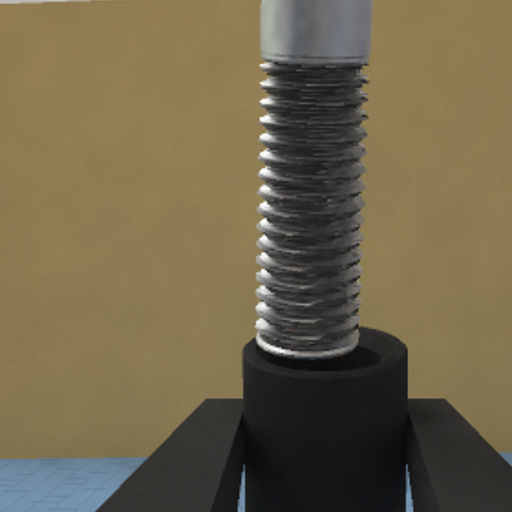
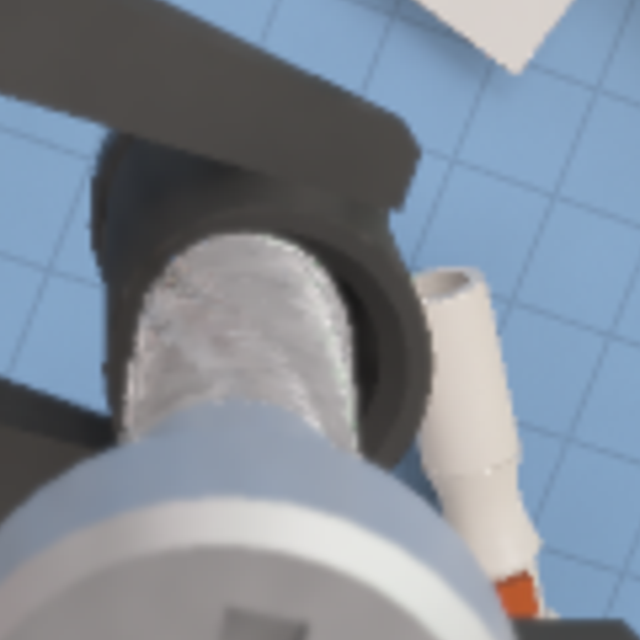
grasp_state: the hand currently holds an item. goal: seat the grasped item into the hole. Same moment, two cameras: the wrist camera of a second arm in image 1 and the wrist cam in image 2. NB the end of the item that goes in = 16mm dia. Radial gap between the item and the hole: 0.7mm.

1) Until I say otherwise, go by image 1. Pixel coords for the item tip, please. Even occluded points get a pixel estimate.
(307, 342)
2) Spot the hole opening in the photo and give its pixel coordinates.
(325, 347)
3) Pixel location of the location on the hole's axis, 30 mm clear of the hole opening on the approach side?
(324, 153)
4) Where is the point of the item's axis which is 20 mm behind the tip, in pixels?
(311, 212)
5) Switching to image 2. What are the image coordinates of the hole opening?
(269, 368)
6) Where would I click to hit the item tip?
(243, 330)
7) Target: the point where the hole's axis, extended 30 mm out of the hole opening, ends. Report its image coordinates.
(292, 489)
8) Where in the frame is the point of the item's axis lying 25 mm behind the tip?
(239, 431)
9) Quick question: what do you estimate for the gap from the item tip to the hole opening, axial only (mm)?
2
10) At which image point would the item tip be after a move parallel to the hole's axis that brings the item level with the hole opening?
(242, 324)
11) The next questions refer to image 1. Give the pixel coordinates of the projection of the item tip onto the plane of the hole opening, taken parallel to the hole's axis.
(307, 354)
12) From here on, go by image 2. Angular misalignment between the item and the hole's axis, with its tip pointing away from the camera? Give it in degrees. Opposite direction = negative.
0
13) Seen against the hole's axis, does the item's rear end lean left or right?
Left
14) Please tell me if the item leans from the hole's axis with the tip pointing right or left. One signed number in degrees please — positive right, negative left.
+3
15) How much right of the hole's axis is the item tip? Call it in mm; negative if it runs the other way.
-1
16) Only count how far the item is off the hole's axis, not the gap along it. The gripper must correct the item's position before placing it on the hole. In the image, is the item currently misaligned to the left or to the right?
To the left
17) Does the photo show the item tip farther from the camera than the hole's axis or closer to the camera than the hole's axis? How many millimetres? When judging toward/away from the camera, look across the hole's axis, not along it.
4 mm closer
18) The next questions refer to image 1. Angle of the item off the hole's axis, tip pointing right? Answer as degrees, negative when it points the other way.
-2
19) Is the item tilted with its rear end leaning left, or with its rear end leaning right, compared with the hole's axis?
Right
